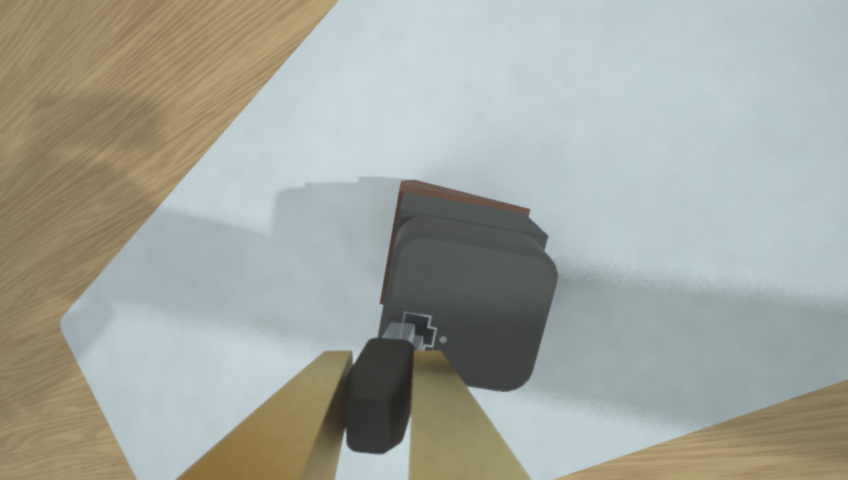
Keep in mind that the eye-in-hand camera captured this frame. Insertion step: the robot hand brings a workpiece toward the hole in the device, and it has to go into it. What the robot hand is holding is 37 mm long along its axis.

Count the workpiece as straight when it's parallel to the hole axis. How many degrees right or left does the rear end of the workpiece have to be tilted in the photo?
8.5° right.
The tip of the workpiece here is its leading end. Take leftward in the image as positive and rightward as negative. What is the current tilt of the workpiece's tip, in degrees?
-8.5°
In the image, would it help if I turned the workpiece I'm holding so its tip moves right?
No
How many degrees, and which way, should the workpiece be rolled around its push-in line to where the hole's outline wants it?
10.4° clockwise.
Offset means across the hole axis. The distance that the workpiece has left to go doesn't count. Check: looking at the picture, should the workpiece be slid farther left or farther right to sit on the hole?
Farther right
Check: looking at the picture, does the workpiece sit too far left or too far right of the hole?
Too far left
